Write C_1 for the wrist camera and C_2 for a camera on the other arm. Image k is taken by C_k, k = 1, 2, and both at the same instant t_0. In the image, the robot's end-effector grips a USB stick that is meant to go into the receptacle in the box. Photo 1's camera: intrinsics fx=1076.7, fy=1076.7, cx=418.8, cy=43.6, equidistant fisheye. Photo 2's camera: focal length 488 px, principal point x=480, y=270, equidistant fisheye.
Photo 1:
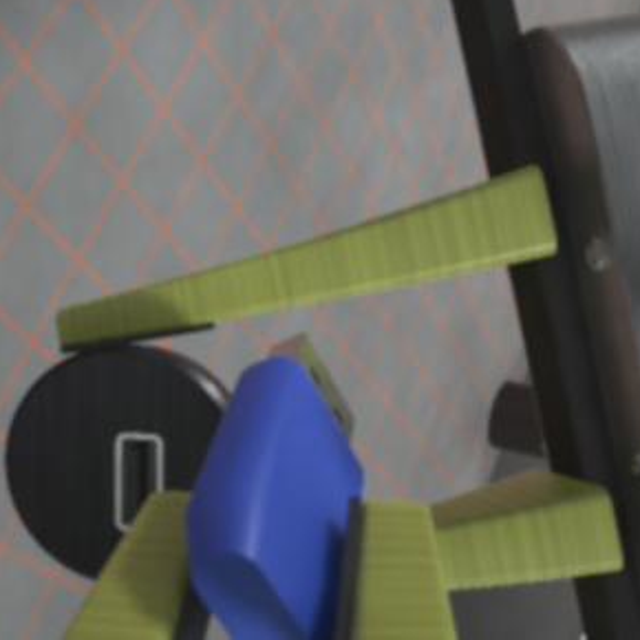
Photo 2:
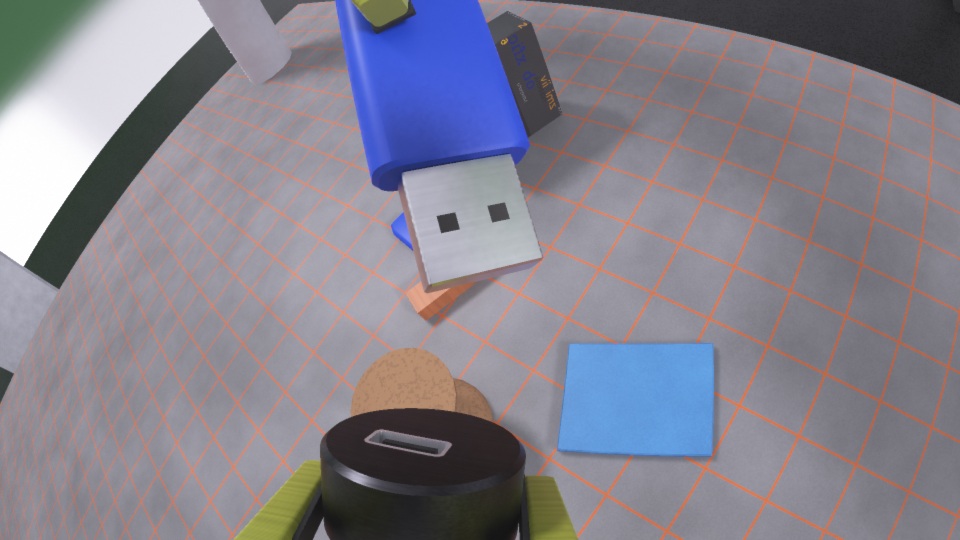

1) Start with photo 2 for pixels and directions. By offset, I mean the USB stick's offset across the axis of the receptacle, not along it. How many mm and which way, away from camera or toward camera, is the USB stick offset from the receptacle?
27.3 mm toward the camera.
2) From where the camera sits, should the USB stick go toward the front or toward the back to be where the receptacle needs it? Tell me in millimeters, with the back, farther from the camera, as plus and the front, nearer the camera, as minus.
+27.3 mm
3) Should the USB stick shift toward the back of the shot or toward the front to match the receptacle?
Toward the back
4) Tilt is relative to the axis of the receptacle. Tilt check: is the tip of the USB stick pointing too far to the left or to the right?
right
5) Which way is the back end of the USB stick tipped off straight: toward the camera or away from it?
The back end is tipped away from the camera.
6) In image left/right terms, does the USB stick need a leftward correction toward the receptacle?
Yes
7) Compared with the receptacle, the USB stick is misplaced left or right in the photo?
Right
